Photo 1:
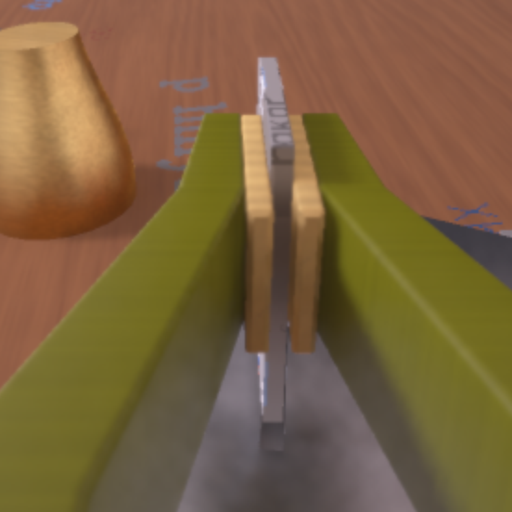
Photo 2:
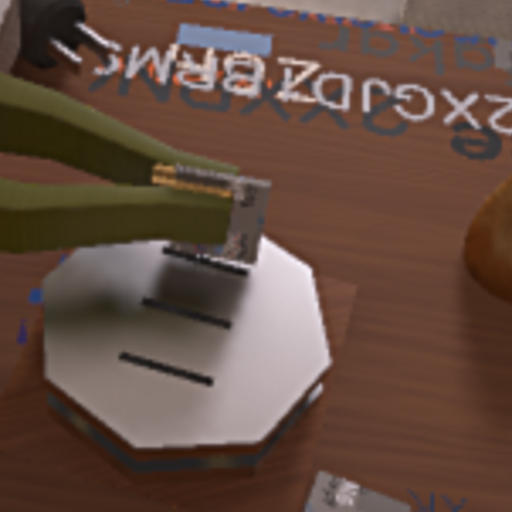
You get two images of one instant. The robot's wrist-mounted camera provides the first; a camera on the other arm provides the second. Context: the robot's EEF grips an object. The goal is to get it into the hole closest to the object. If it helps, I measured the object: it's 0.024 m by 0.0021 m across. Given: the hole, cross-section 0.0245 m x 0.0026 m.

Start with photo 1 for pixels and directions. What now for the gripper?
Turn the object 6° clockwise, as seen from its tail end. Move the object 1.2 mm to the right and 1.4 mm toward the viewer. Then push it straight in.
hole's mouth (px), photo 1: (275,370)
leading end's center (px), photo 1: (266,348)
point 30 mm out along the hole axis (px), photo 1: (284,137)
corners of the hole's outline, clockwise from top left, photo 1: (268,306), (288,307), (283,450), (258,449)
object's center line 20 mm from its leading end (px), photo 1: (271,199)
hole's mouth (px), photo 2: (205,261)
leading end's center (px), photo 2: (212,254)
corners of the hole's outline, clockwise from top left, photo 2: (163,245), (250,269), (248,277), (160,252)
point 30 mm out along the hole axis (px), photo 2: (214,188)
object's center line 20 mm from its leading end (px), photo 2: (218,207)
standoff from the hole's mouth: 2.0 mm
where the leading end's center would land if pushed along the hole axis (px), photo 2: (211,259)
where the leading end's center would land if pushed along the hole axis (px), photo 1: (265,361)
